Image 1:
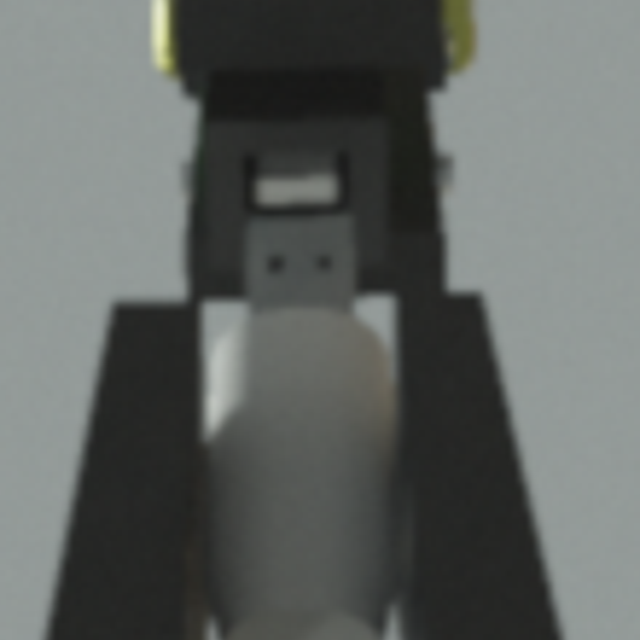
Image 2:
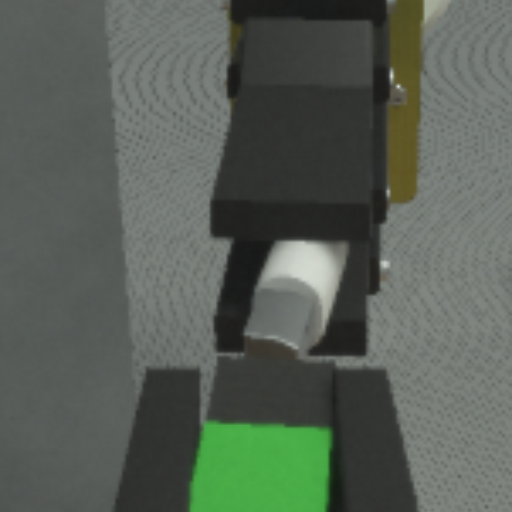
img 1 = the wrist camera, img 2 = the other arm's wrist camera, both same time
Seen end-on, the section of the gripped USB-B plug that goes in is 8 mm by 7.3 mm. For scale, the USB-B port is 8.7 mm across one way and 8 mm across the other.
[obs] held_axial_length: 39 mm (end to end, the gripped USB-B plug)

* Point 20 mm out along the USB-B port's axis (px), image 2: [287, 322]
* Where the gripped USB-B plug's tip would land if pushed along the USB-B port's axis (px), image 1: [301, 179]
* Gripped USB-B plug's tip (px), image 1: [301, 251]

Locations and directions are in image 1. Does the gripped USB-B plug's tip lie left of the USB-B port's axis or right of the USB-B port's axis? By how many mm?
0.4 mm right

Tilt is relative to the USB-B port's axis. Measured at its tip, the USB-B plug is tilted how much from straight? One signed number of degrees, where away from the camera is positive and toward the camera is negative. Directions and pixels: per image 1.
-7°
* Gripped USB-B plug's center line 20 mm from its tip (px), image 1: [301, 437]
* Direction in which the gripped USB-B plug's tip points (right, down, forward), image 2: [-0.21, 0.39, -0.90]
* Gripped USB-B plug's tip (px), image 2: [270, 362]
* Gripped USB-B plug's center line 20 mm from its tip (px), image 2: [298, 285]
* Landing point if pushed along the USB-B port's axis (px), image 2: [263, 412]
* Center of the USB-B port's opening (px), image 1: [296, 195]

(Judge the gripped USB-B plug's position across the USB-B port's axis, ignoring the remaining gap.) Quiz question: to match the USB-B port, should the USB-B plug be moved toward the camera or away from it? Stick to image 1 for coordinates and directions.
Away from it

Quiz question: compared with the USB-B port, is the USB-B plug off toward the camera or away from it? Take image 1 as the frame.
Toward it
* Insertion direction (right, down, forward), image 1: [-0.04, -0.39, 0.92]
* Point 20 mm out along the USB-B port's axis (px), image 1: [296, 338]
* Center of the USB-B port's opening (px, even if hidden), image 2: [276, 409]
